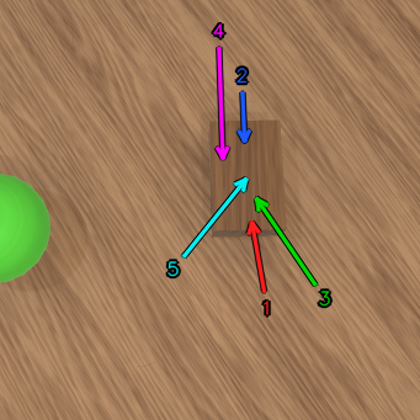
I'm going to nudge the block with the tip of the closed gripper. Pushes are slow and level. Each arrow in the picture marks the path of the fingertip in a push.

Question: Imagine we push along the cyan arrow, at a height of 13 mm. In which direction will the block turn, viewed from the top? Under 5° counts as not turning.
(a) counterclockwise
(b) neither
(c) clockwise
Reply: a
